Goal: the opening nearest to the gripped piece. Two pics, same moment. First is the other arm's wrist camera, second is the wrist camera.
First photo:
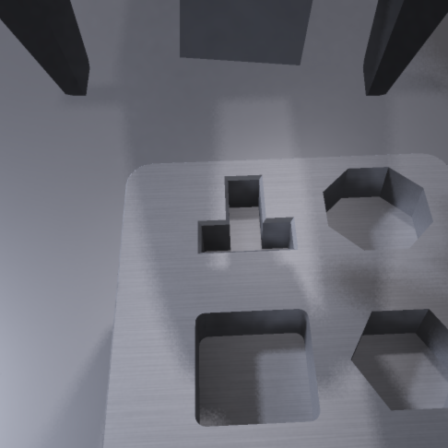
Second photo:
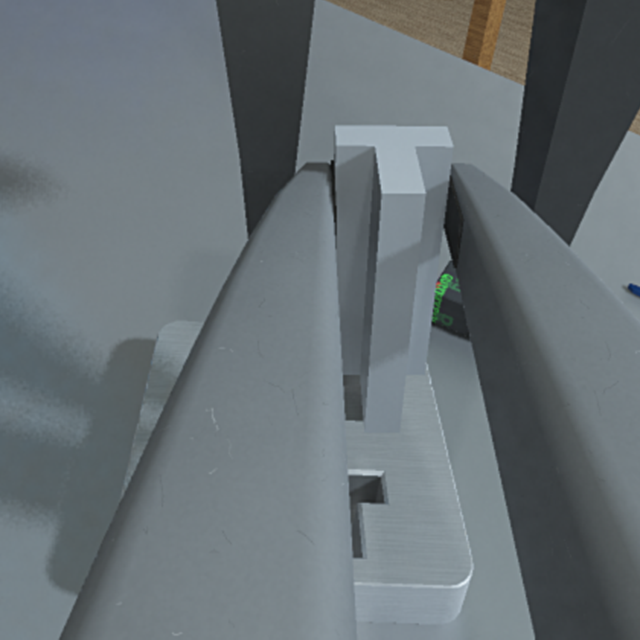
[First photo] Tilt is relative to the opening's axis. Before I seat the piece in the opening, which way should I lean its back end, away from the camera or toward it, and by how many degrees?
Toward the camera, by 5 degrees.
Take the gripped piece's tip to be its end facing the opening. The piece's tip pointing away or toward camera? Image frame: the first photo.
toward
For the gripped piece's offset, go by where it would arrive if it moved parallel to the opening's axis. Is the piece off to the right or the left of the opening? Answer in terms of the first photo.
It's off to the left.
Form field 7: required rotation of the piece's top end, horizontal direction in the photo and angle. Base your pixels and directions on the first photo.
Left, 6°
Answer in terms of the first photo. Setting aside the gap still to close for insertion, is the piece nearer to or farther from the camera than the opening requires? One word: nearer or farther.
farther
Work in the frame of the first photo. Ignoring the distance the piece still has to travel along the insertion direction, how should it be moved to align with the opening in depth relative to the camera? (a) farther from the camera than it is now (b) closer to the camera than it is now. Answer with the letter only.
b
